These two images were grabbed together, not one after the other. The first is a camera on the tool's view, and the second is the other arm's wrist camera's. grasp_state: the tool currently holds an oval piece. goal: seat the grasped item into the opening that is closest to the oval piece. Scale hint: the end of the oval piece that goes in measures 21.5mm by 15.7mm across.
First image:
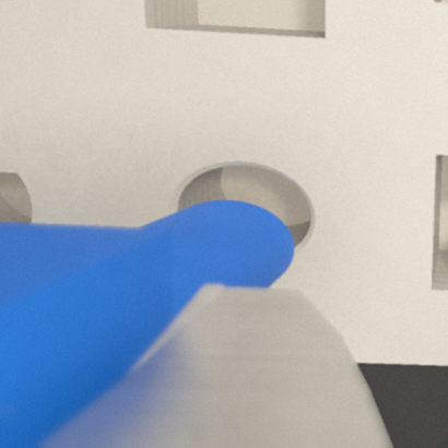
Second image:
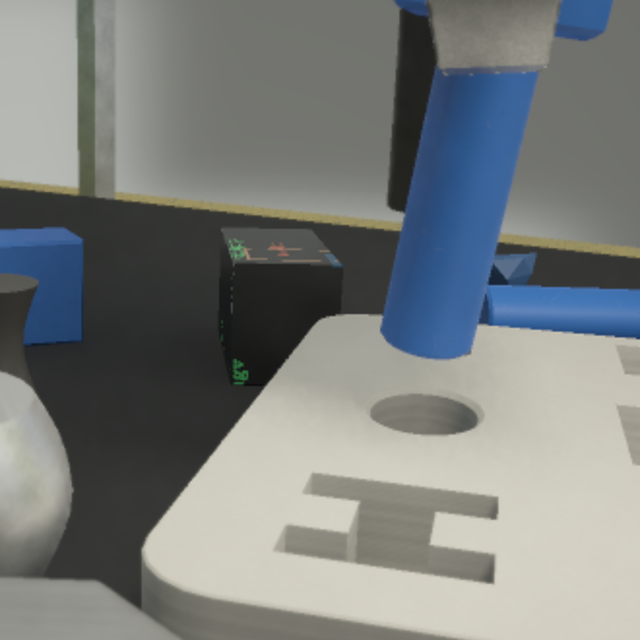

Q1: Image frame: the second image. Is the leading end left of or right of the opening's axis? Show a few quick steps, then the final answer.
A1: Leading end at (425, 341), opening at (424, 409)
Gap along the axis ≈ 13.0 mm
Pushed straight in, it lands at (418, 413)
Its miss has a component of 5.1 px left
Scale that way ≈ 5.81 px/mm
Offset = 5.1 / 5.81 = 0.9 mm
Answer: left
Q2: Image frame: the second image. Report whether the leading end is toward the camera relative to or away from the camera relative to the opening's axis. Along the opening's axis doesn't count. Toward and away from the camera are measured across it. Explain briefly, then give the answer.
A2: The second image: leading end at (425, 341), opening at (424, 409)
The first image: leading end at (230, 245), opening at (242, 215)
Let g be the gap along the axis, d the offset away from the second image's camera, and s the offset to the right in the second image
s ≈ -0.9 mm
In the second image it looks 11.5 mm out along the axis: 0.95 g + 0.32 d = 11.5
In the first image it looks 2.3 mm across the axis (down is positive): -0.65 d - 0.76 s = 2.3
Solving: g = 12.9 mm, d = -2.5 mm
Answer: toward
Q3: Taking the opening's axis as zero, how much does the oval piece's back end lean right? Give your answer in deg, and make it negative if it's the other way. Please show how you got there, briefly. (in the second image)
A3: Leading end at (425, 341)
30 mm back along its center line: (464, 167)
If it were straight, that would be at (440, 164)
The difference has a component of 24.4 px right
At about 6.29 px/mm, that's 24.4 / 6.29 = 3.9 mm
Its back end leans asin(3.9 / 30) = 7° that way, so its leading end points left
Answer: 7
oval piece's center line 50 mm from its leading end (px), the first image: (15, 379)
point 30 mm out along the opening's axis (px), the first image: (164, 284)
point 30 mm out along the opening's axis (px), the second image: (439, 241)
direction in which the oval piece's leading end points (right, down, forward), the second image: [-0.15, 0.94, 0.31]
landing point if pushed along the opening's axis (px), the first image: (257, 220)
